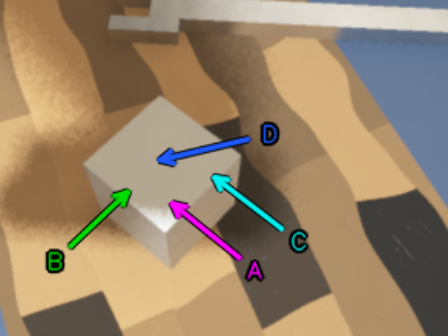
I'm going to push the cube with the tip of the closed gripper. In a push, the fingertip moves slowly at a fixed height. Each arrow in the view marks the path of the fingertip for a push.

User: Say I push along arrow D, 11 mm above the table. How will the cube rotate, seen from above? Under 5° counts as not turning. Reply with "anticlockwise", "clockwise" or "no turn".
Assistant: anticlockwise

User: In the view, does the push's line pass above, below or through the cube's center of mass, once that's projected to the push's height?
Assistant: Above it

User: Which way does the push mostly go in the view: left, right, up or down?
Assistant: left

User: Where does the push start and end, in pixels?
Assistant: From (247, 139) to (160, 160)
